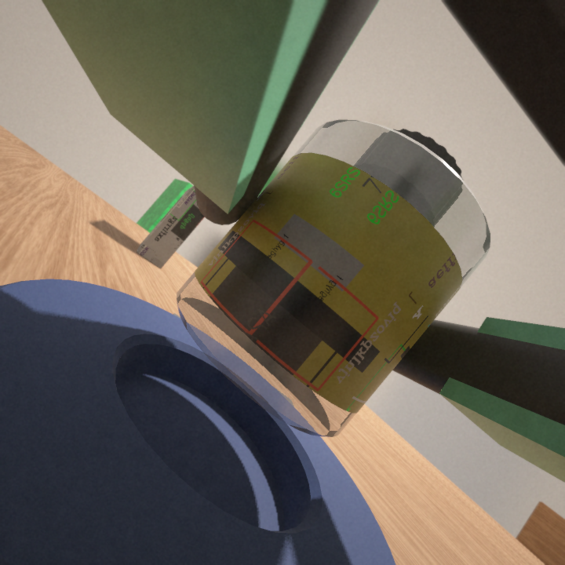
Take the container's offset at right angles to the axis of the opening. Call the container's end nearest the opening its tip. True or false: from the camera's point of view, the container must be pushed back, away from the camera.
False
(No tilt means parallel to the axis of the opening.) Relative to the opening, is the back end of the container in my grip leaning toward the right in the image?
Yes
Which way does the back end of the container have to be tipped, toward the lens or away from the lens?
Away from the lens
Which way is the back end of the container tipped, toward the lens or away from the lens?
Toward the lens
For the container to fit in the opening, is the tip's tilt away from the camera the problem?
Yes
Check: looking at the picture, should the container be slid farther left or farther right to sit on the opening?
Farther right
